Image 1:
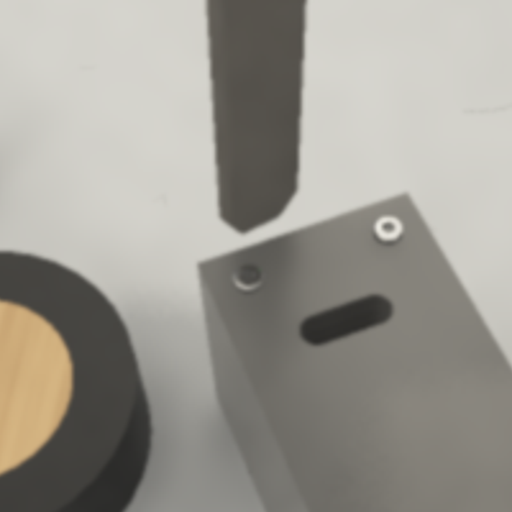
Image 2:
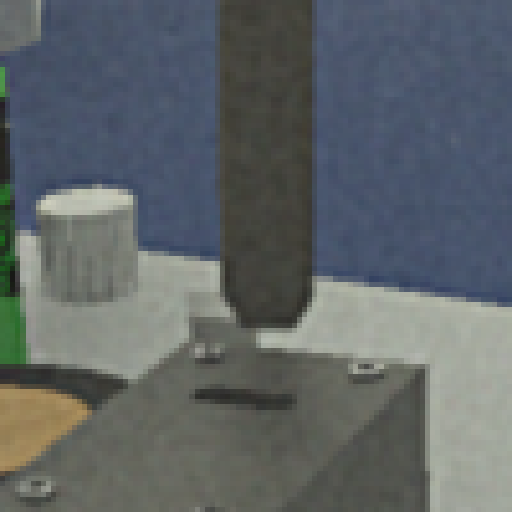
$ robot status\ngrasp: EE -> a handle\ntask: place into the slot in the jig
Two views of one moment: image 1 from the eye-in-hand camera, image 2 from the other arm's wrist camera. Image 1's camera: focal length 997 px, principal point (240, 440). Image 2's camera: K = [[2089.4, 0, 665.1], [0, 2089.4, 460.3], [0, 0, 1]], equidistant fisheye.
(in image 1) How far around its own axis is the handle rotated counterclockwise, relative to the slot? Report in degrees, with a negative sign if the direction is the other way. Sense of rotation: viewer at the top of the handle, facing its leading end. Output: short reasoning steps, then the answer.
Across its leading end, its midline runs from (236, 230) to (280, 209)
Matched to the slot, that would run from (234, 227) to (282, 212)
So it's rolled about 10° counterclockwise
So: 10

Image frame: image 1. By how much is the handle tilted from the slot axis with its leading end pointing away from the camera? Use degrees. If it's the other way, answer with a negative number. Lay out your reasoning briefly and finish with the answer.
If it were straight, the handle would be seen about 39° from end-on
It's seen about 40° from end-on
Its top leans 40 - 39 = 1° away from the camera, so its leading end points toward the camera
So: -1

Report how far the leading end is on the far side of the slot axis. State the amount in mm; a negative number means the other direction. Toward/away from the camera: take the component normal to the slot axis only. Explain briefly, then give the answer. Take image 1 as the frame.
Image 1: leading end at (258, 220), slot at (346, 319)
Image 2: leading end at (268, 326), slot at (244, 398)
Let g be the gap along the axis, d the offset away from image 1's camera, and s the offset to the right in image 1
s ≈ -11.8 mm
In image 1 it looks 12.7 mm out along the axis: 0.55 g + 0.83 d + 0.07 s = 12.7
In image 2 it looks 8.6 mm out along the axis: 0.93 g + 0.24 d - 0.27 s = 8.6
Solving: g = 1.9 mm, d = 15.0 mm
So: 15.0

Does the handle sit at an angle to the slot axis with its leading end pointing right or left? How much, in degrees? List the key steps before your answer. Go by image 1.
Leading end at (258, 220)
30 mm back along its center line: (257, 41)
If it were straight, that would be at (249, 43)
The difference has a component of 8.1 px right
At about 9.1 px/mm, that's 8.1 / 9.1 = 0.9 mm
Its top leans asin(0.9 / 30) = 2° that way, so its leading end points left
So: left, 2°

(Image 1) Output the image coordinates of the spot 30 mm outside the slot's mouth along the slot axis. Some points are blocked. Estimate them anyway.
(359, 159)

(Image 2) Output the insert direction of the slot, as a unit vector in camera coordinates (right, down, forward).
[-0.02, 0.92, 0.40]

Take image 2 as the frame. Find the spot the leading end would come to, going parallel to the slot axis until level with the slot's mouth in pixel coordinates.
(268, 341)

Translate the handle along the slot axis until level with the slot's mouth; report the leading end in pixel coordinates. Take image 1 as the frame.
(259, 229)

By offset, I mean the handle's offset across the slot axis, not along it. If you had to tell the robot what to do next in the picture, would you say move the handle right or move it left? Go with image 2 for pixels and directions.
I'd say move it left.

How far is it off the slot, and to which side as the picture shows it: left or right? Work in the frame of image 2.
3.3 mm to the right

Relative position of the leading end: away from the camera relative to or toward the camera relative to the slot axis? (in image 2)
away
